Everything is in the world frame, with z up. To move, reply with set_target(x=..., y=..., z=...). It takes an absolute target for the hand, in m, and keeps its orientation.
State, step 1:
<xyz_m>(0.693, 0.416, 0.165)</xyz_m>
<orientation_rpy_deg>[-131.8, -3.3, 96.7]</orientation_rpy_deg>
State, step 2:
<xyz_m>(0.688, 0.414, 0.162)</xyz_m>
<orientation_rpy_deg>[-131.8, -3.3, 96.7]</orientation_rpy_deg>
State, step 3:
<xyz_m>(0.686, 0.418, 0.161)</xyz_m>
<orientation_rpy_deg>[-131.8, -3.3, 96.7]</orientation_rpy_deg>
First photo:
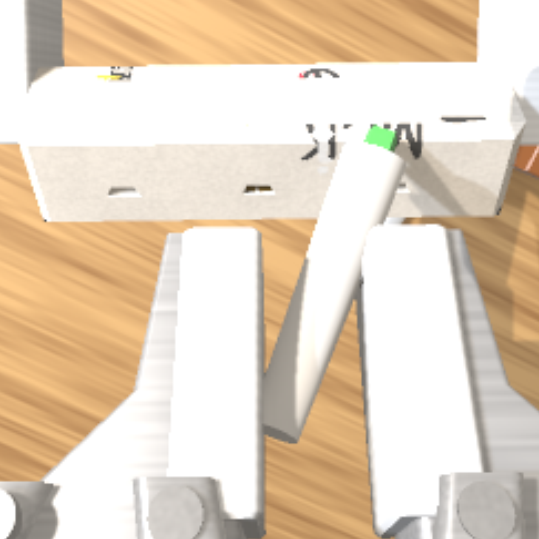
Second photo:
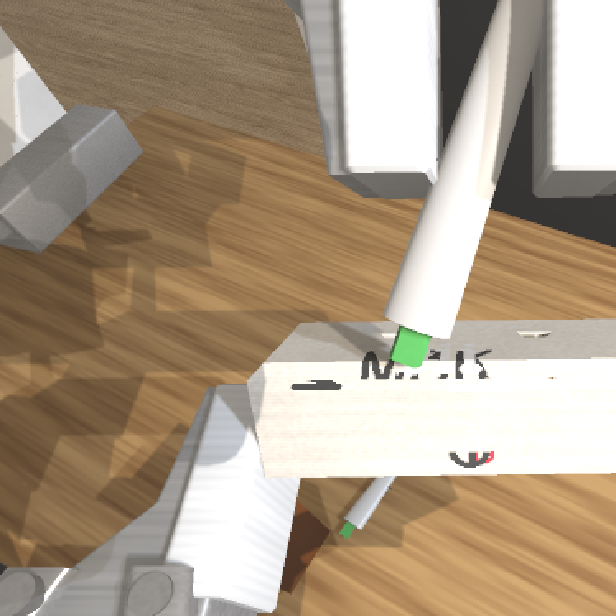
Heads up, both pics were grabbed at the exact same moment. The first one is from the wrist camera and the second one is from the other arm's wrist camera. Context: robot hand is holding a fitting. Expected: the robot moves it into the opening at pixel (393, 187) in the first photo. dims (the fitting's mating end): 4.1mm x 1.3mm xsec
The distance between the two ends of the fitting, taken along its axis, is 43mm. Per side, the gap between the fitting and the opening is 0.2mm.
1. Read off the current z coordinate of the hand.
0.161
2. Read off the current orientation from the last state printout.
[-131.8, -3.3, 96.7]
